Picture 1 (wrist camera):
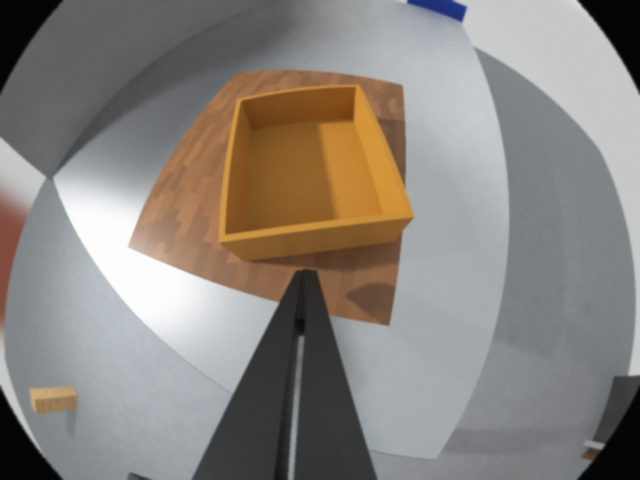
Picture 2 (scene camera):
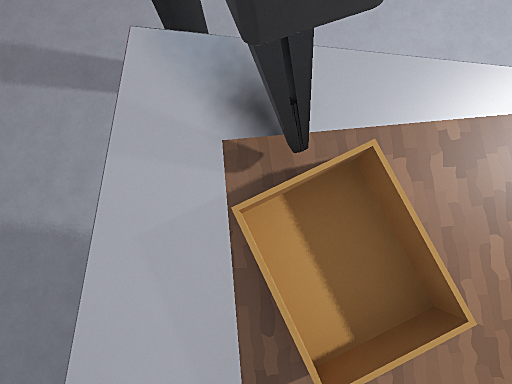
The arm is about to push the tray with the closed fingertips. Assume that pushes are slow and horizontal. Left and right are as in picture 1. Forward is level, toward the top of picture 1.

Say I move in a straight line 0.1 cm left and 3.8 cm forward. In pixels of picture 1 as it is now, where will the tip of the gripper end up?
(306, 219)

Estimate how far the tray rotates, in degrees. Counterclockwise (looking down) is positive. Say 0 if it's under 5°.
0

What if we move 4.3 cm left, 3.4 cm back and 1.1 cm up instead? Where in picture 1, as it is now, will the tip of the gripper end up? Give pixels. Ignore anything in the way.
(229, 331)
